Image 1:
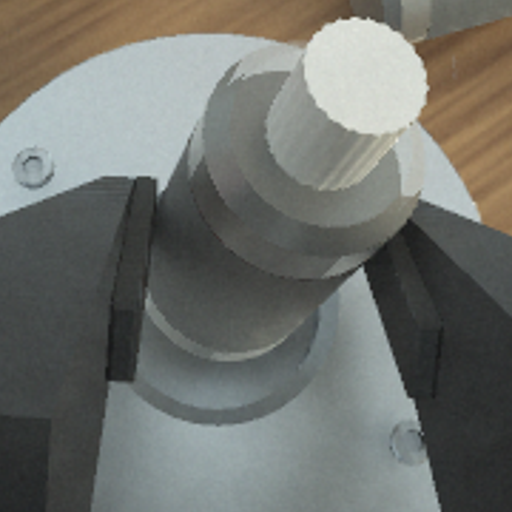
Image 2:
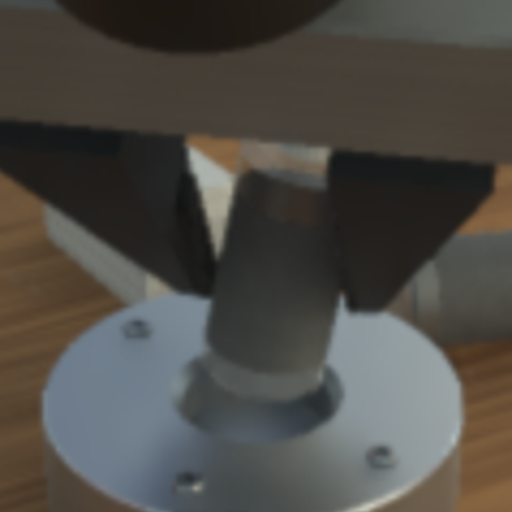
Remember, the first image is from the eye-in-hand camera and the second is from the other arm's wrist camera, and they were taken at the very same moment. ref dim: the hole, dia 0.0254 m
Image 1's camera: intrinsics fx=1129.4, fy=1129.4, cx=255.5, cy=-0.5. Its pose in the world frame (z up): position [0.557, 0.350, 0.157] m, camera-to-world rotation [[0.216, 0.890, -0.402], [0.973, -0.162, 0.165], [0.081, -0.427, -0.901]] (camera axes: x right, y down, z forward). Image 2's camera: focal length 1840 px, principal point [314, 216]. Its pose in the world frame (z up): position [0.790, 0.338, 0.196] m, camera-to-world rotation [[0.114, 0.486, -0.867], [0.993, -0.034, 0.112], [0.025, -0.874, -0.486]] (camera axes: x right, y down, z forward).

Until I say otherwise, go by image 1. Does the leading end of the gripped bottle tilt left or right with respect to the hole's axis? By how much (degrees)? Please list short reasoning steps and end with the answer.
Leading end at [220, 275]
50 mm back along its center line: [350, 96]
If it were straight, that would be at [253, 145]
The difference has a component of 99.2 px right
At about 12.2 px/mm, that's 99.2 / 12.2 = 8.1 mm
Its back end leans asin(8.1 / 50) = 9° that way, so its leading end points left
=> left, 9°
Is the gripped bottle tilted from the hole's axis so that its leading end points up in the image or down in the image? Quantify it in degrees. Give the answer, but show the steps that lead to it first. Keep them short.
Leading end at [220, 275]
50 mm back along its center line: [350, 96]
If it were straight, that would be at [253, 145]
The difference has a component of 56.3 px up in the image
At about 11.65 px/mm, that's 56.3 / 11.65 = 4.8 mm
Its back end leans asin(4.8 / 50) = 6° that way, so its leading end points down in the image
=> down, 6°
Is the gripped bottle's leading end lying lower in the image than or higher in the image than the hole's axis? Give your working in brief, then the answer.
Leading end at [220, 275], hole at [218, 296]
Gap along the axis ≈ 1.8 mm
Pushed straight in, it lands at [219, 278]
Its miss has a component of 17.7 px up in the image
Scale that way ≈ 8.38 px/mm
Offset = 17.7 / 8.38 = 2.1 mm
=> higher
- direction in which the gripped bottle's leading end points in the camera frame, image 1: [-0.24, 0.50, 0.83]
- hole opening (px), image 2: [256, 391]
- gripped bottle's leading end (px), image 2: [259, 375]
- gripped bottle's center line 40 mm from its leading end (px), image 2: [305, 160]
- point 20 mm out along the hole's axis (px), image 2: [258, 289]
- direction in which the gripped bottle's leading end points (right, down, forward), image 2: [-0.20, 0.89, 0.41]
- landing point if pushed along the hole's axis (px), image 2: [259, 384]
